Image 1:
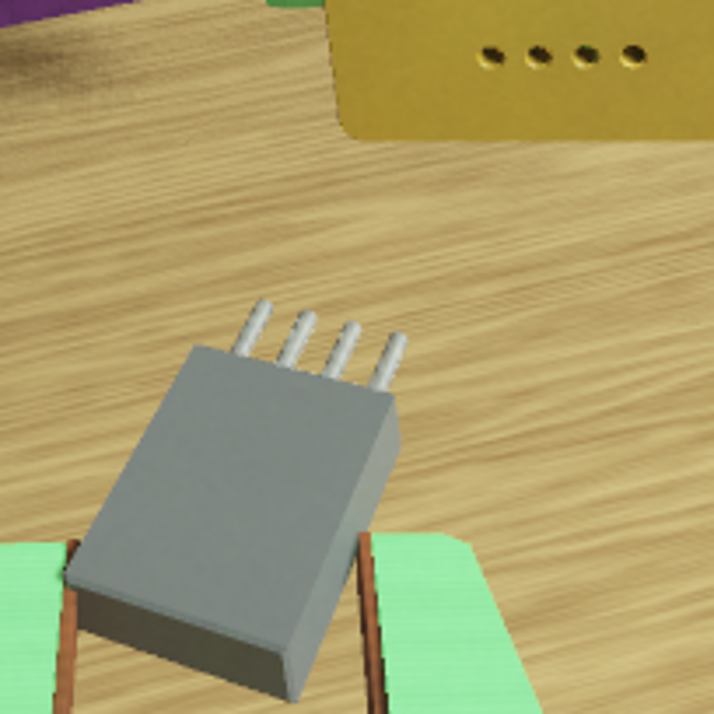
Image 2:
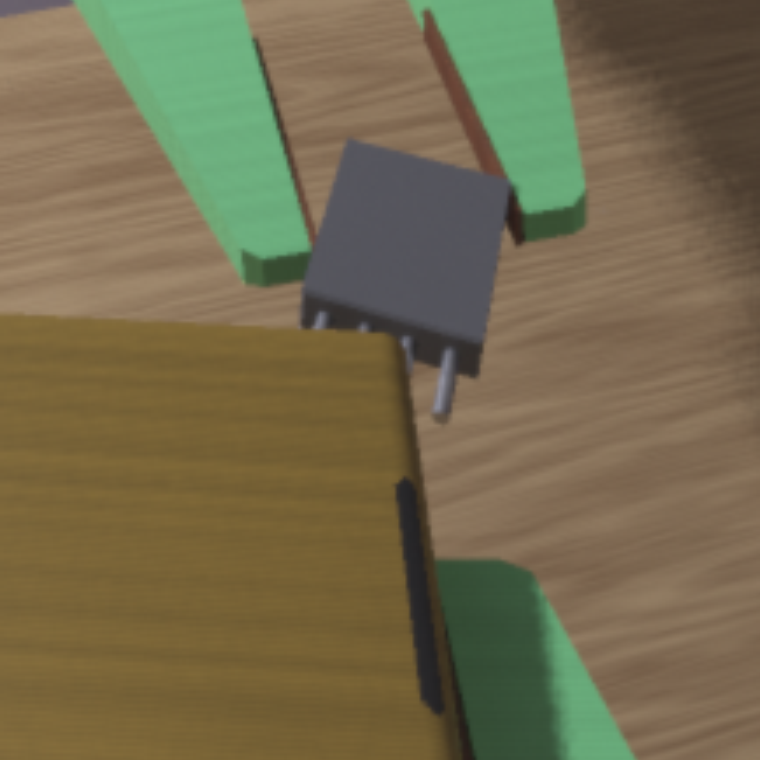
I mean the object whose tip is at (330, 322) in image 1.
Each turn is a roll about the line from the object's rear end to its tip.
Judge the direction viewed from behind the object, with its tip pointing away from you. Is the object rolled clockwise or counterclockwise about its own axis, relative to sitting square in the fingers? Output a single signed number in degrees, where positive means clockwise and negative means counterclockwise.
-8.3
